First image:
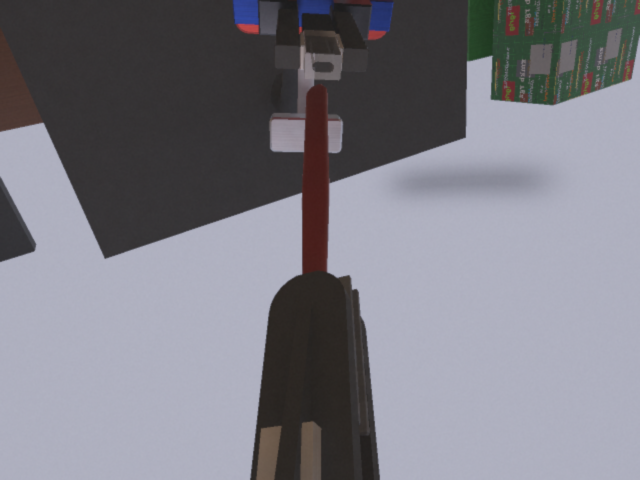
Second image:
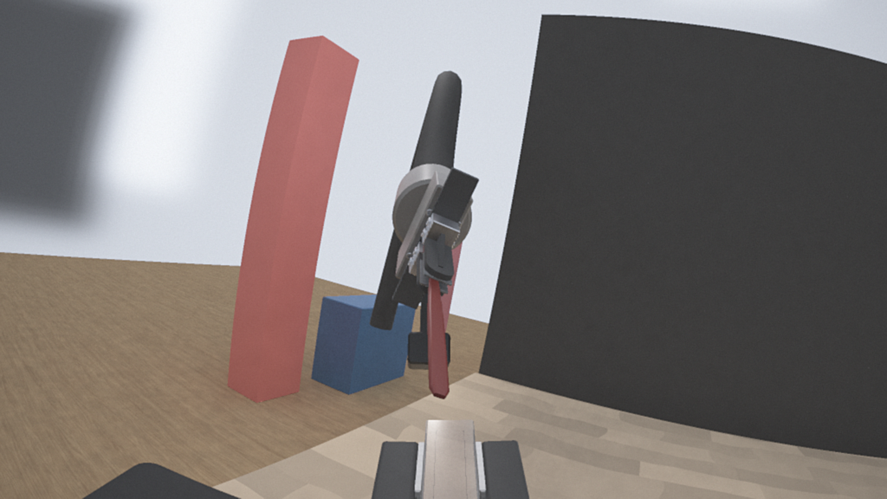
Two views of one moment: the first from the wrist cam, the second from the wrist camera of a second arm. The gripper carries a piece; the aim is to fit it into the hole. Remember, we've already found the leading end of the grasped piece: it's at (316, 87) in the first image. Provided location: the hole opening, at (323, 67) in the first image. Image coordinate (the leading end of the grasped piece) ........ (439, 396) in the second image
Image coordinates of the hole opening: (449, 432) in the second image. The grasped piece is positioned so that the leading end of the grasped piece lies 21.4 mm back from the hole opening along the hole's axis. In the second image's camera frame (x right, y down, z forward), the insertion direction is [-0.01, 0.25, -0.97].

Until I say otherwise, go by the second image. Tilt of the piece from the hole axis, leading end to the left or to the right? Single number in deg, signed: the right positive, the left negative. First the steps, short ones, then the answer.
Leading end at (439, 396)
50 mm back along its center line: (436, 326)
If it were straight, that would be at (441, 337)
The difference has a component of 5.3 px to the left
At about 2.18 px/mm, that's 5.3 / 2.18 = 2.4 mm
Its back end leans asin(2.4 / 50) = 3° that way, so its leading end points to the right
Answer: 3
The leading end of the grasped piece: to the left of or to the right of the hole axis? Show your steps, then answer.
Leading end at (439, 396), hole at (449, 432)
Gap along the axis ≈ 21.4 mm
Pushed straight in, it lands at (438, 431)
Its miss has a component of 11.5 px to the left
Scale that way ≈ 3.08 px/mm
Offset = 11.5 / 3.08 = 3.7 mm
Answer: left
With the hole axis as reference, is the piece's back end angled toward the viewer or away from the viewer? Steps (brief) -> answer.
Leading end at (439, 396)
50 mm back along its center line: (436, 326)
If it were straight, that would be at (441, 337)
The difference has a component of 11.9 px toward the viewer
At about 1.96 px/mm, that's 11.9 / 1.96 = 6.1 mm
Its back end leans asin(6.1 / 50) = 7° that way, so its leading end points away from the viewer
Answer: toward
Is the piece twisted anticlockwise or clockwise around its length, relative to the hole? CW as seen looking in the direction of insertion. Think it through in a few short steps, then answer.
Across its leading end, its midline runs from (433, 394) to (445, 398)
Matched to the hole, that would run from (432, 396) to (446, 395)
So it's rolled about 25° anticlockwise
Answer: anticlockwise
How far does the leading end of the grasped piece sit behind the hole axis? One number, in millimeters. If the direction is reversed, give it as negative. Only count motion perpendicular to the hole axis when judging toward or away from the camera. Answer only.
-0.6
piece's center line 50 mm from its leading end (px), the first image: (315, 169)
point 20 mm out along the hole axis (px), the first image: (326, 84)
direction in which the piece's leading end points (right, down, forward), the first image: [0.00, -0.74, 0.67]
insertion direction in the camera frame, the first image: [-0.05, -0.65, 0.76]
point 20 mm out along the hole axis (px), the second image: (449, 399)
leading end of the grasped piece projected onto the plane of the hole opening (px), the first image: (314, 68)
